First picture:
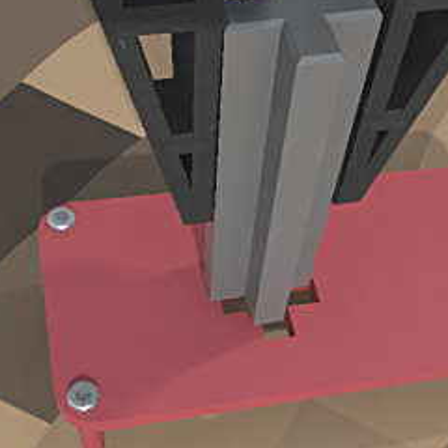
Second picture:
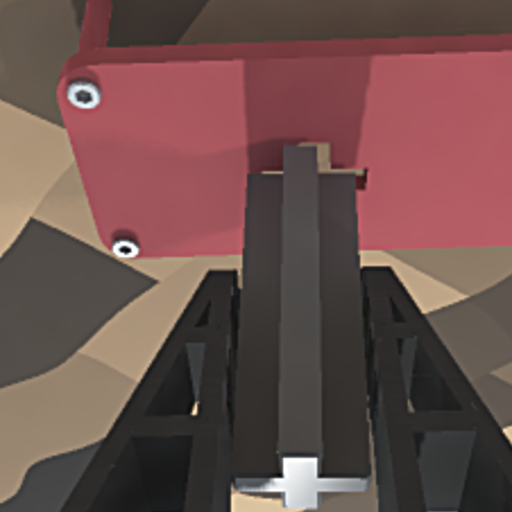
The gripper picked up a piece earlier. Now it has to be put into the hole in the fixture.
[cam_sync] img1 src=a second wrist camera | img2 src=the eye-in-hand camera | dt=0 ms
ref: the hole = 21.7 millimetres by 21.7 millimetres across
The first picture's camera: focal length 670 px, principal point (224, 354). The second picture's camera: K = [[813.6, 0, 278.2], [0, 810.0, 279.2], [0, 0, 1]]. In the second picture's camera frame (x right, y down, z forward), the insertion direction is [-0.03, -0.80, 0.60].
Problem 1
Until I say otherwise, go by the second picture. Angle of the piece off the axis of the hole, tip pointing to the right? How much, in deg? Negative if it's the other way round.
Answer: 3
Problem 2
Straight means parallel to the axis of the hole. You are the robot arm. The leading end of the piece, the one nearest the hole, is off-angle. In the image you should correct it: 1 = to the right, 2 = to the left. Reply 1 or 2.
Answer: 2
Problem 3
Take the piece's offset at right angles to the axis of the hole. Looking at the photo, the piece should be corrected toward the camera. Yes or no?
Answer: No
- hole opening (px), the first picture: (269, 295)
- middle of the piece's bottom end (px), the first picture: (255, 282)
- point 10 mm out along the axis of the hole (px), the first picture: (276, 268)
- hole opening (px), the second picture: (314, 181)
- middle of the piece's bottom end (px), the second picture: (301, 181)
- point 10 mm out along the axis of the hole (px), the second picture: (317, 217)
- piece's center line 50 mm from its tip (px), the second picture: (301, 400)
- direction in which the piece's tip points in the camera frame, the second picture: [0.02, -0.80, 0.60]
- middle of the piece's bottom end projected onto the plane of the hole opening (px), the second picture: (300, 174)
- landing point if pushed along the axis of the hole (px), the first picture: (254, 288)
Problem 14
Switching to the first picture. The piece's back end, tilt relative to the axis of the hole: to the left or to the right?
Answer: left
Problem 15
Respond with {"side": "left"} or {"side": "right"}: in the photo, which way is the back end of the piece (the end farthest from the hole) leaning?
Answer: {"side": "left"}
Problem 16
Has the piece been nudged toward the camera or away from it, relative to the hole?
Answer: Away from it
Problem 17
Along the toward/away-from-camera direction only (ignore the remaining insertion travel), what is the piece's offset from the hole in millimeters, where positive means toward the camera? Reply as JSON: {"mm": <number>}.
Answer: {"mm": -0.9}
